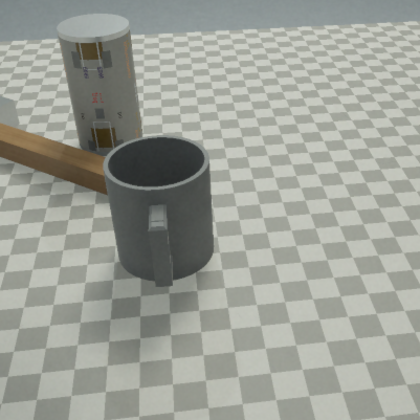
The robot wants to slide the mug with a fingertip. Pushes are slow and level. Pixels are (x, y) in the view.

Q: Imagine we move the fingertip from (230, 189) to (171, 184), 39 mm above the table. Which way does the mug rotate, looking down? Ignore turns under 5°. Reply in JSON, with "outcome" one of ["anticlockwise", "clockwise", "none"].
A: {"outcome": "anticlockwise"}
